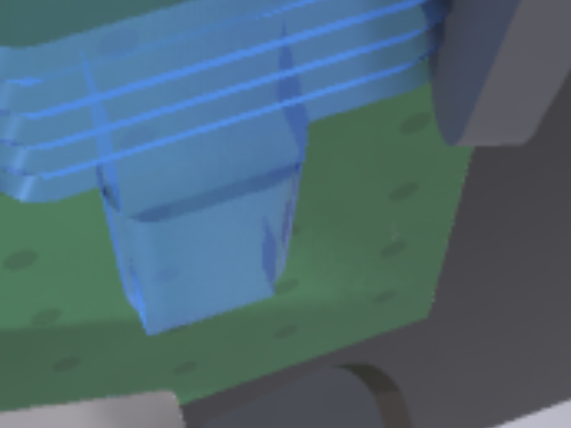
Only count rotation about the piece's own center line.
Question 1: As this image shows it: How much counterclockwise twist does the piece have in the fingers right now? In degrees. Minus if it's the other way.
+17.3

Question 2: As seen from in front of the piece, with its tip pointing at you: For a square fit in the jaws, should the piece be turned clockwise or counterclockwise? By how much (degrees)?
17.3° counterclockwise

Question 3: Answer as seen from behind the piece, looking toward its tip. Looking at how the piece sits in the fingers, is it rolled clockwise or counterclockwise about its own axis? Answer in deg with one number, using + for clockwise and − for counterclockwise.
-17.3
